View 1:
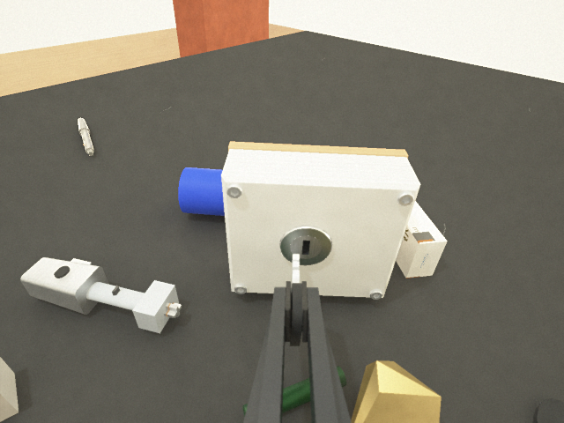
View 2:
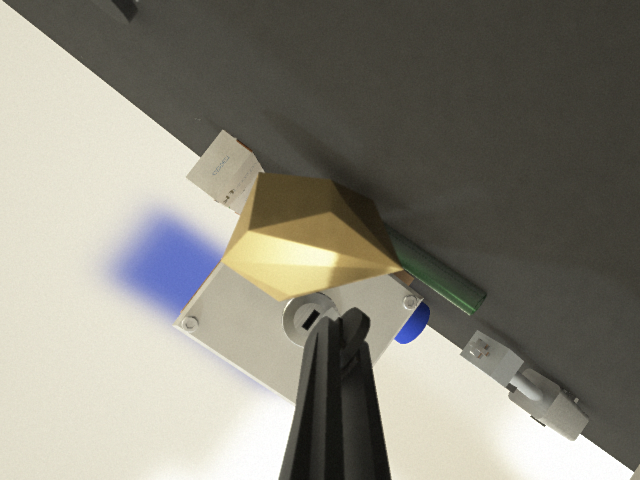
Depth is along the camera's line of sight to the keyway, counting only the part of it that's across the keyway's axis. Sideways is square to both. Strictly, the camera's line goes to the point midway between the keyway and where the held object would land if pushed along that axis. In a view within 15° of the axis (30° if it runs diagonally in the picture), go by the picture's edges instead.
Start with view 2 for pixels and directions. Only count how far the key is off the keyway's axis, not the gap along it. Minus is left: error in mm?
7 mm

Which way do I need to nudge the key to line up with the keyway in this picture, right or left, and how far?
Left, 7 mm
